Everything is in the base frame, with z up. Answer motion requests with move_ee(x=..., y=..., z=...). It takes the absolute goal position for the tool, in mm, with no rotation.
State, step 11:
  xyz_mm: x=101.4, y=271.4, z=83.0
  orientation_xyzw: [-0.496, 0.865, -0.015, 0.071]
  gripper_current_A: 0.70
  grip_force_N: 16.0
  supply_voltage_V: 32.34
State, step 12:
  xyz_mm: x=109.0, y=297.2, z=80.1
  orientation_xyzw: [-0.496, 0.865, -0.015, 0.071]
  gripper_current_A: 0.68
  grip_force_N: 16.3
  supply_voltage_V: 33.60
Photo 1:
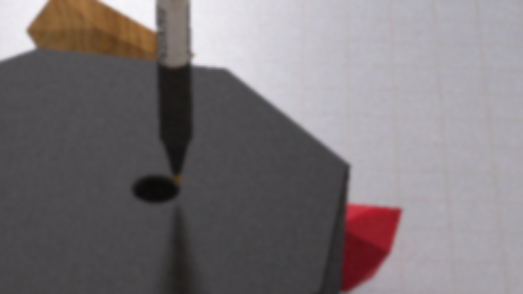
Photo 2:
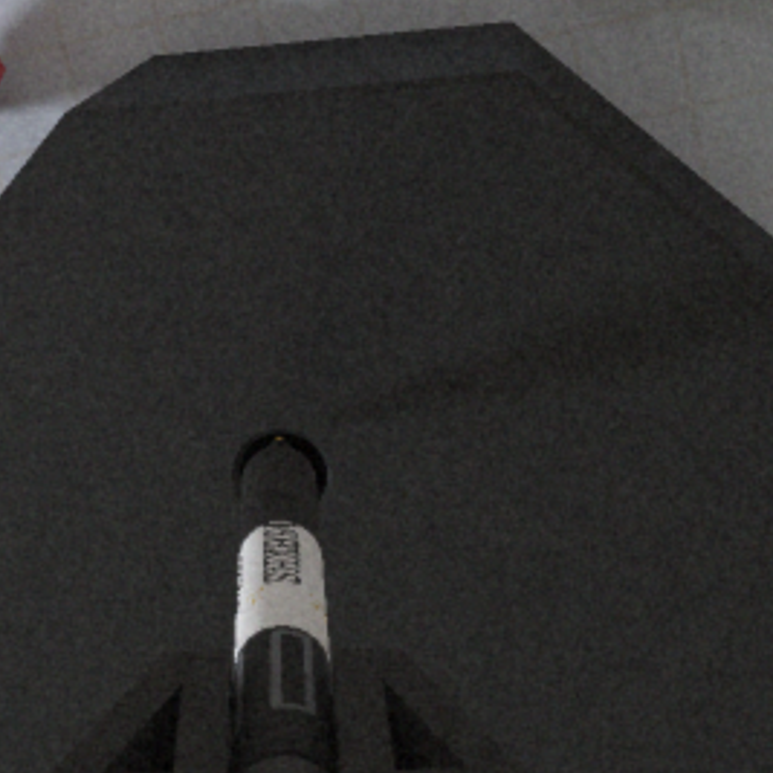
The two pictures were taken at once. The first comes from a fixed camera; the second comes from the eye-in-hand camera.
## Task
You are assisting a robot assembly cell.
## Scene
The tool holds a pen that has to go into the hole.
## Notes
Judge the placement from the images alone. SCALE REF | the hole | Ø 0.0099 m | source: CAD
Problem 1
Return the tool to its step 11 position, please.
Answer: move_ee(x=101.4, y=271.4, z=83.0)
